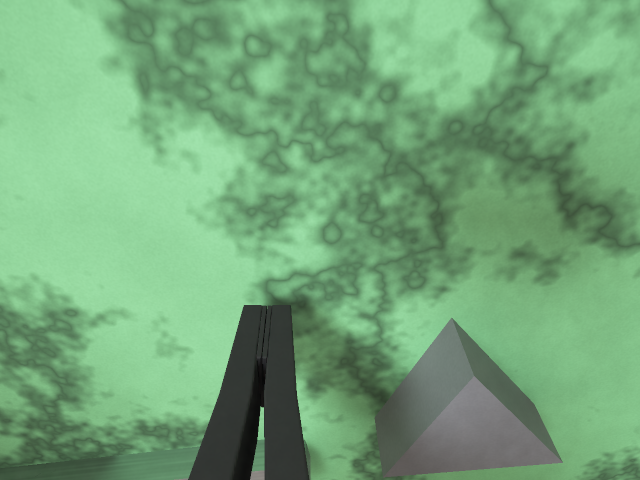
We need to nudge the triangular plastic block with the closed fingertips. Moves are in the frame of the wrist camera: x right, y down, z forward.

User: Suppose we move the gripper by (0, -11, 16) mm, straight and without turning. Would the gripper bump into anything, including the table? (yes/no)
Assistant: yes

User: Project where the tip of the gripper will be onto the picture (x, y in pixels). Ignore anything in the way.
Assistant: (273, 285)
